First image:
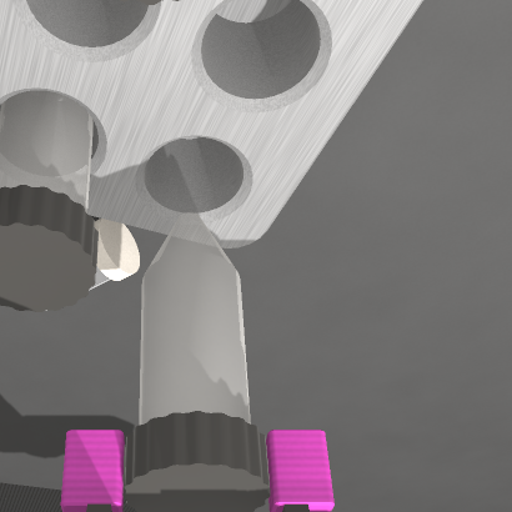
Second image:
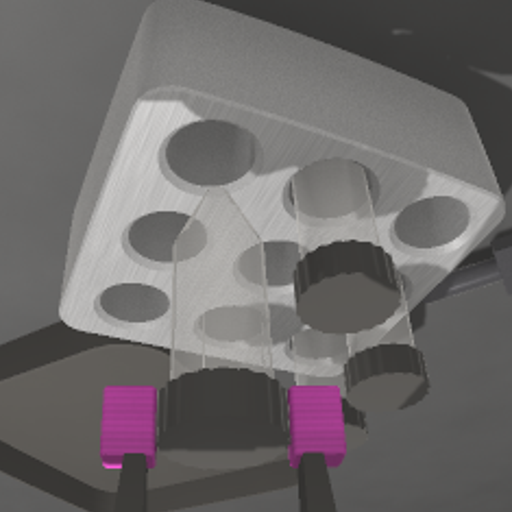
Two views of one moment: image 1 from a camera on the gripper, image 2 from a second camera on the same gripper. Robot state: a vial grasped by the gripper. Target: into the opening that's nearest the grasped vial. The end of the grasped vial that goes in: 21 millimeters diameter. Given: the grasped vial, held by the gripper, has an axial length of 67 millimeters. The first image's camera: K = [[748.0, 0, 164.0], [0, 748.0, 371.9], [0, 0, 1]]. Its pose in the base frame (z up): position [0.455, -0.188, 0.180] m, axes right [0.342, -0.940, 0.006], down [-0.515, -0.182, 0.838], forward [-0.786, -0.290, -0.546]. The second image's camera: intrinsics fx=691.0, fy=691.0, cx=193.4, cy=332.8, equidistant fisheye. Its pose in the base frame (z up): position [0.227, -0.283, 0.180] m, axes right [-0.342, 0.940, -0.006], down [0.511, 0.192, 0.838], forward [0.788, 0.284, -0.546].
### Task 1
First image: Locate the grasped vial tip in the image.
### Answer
[189, 220]

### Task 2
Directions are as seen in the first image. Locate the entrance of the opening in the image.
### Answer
[193, 183]

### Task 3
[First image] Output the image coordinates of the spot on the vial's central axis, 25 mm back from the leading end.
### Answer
[191, 307]

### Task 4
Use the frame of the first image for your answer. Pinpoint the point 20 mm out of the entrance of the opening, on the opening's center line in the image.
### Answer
[196, 246]

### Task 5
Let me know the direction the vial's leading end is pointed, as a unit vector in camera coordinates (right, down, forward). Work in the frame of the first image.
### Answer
[0.00, -0.84, 0.55]

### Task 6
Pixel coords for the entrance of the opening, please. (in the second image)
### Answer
[210, 159]

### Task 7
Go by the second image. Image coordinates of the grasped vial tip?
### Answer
[216, 192]

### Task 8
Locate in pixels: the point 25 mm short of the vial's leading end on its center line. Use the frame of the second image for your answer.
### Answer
[219, 271]

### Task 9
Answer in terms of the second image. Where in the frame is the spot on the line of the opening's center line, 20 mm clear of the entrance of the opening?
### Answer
[211, 215]

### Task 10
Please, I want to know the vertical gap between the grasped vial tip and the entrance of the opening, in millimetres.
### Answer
12.2

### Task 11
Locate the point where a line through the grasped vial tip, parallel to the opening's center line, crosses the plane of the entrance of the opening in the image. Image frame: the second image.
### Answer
[216, 159]

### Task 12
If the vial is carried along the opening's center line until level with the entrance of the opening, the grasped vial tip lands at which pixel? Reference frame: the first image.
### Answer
[188, 183]
